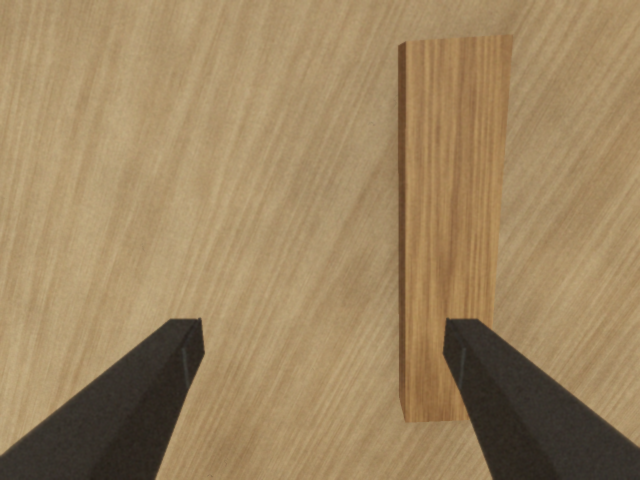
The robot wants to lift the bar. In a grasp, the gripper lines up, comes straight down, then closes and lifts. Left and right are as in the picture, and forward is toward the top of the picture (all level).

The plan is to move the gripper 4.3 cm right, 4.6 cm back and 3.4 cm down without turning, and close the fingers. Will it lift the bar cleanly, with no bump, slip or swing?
Yes.

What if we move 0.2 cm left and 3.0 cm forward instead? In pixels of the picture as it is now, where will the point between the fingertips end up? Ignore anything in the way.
(315, 227)

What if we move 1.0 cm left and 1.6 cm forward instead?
(283, 280)

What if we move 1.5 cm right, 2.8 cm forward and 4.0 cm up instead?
(418, 314)
